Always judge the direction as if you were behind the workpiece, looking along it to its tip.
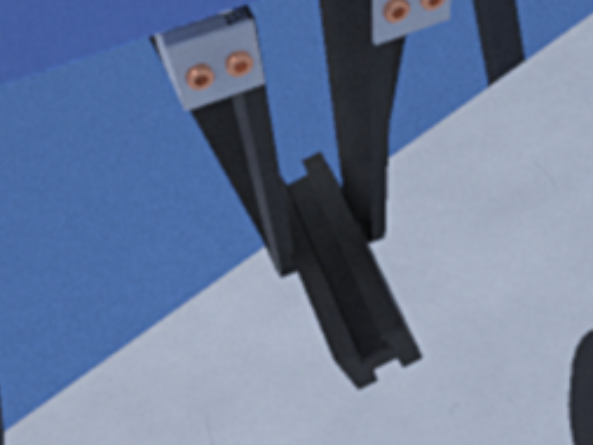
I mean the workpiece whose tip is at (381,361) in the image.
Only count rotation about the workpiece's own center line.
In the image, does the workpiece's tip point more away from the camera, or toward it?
toward

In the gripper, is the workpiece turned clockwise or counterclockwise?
clockwise

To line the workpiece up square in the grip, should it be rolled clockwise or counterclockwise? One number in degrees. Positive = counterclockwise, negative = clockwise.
15
